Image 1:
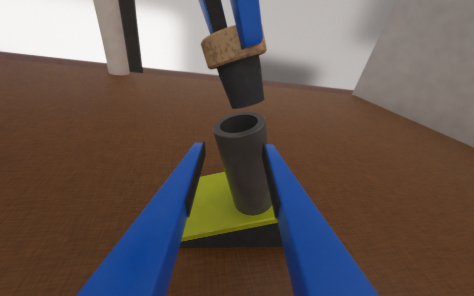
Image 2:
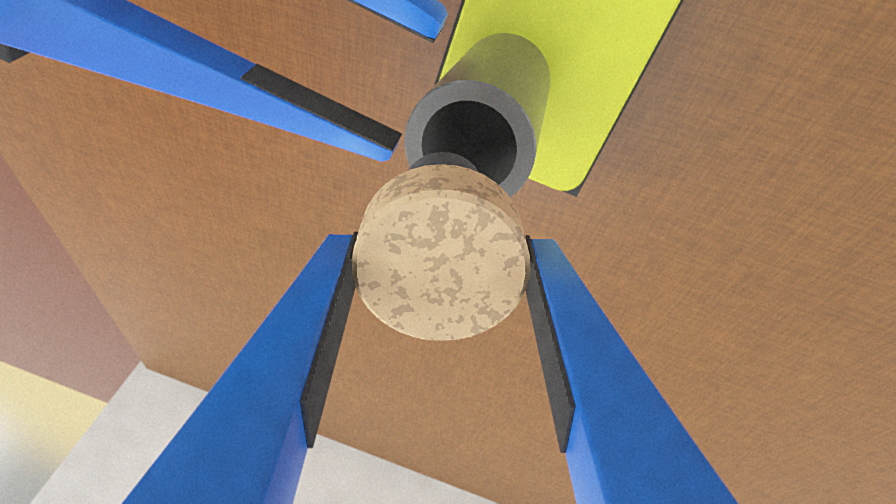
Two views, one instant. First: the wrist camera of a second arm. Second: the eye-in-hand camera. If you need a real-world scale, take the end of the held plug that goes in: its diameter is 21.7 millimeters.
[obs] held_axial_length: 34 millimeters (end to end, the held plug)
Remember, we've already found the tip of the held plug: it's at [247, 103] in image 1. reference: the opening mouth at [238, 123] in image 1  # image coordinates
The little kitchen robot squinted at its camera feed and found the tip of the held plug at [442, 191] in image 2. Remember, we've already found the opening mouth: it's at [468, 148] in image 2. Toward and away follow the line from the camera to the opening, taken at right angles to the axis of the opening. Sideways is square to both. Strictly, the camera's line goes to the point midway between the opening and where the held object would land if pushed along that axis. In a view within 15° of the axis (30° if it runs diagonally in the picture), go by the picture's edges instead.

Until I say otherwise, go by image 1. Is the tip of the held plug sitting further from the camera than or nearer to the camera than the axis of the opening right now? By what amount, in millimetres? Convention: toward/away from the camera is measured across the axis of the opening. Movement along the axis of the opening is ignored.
1.0 mm nearer

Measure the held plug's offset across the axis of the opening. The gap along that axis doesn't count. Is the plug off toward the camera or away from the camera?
toward the camera
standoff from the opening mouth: 11.1 mm

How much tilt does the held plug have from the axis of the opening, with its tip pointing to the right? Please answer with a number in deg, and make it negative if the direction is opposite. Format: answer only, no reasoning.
5

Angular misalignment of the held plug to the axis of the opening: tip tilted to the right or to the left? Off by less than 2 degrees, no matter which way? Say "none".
right
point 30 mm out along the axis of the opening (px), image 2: [439, 203]
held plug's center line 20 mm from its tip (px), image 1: [238, 64]
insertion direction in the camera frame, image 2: [0.21, -0.50, 0.84]
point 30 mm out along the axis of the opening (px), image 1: [228, 69]

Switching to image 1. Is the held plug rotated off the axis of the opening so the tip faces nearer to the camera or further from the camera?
nearer

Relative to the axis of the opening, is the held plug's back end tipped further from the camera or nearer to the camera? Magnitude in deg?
11 degrees further
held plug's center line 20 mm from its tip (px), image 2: [441, 234]
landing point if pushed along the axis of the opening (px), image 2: [453, 172]
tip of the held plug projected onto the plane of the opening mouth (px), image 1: [250, 121]

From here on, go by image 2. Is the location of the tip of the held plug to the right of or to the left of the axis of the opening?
left

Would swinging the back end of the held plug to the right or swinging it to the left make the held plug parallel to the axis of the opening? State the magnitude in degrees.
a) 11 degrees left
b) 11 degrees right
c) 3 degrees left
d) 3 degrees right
a
